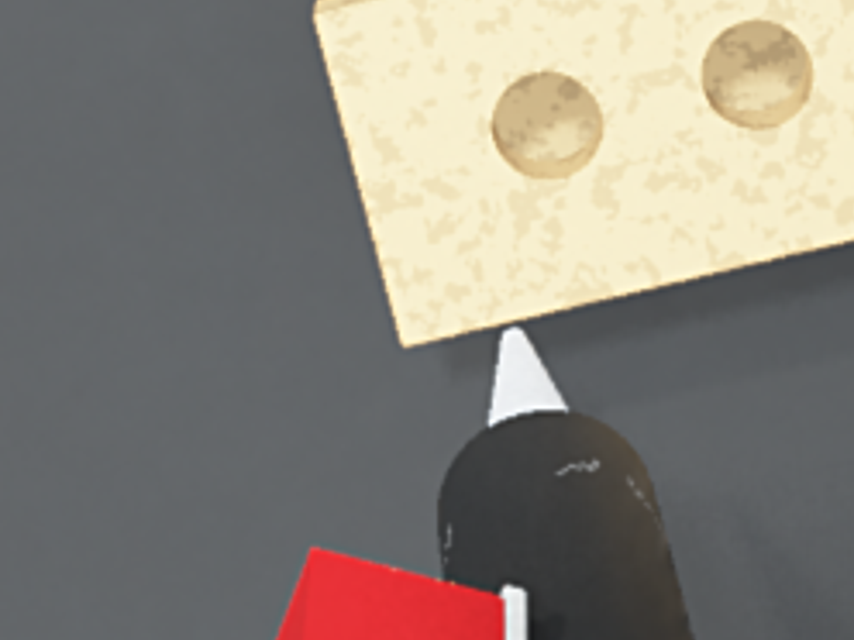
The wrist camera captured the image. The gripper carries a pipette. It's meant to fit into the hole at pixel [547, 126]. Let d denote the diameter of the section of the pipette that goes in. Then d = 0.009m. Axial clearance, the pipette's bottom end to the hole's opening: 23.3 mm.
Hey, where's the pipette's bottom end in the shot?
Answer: (513, 340)
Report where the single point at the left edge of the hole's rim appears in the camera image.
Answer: (491, 129)
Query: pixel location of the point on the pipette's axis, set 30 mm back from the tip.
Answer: (558, 577)
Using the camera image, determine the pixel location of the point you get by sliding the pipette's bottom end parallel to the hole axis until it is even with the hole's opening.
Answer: (508, 214)
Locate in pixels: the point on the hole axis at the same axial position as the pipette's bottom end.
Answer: (558, 240)
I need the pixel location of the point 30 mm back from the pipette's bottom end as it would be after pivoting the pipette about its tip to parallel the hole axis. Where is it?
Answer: (523, 560)
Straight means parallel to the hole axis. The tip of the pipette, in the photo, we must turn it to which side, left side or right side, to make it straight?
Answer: right
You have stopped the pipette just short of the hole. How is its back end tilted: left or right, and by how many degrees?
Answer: Right, 4°
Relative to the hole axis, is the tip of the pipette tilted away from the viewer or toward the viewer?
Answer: Toward
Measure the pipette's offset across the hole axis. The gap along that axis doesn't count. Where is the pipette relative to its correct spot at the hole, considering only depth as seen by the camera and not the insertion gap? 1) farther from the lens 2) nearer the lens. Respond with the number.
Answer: 1
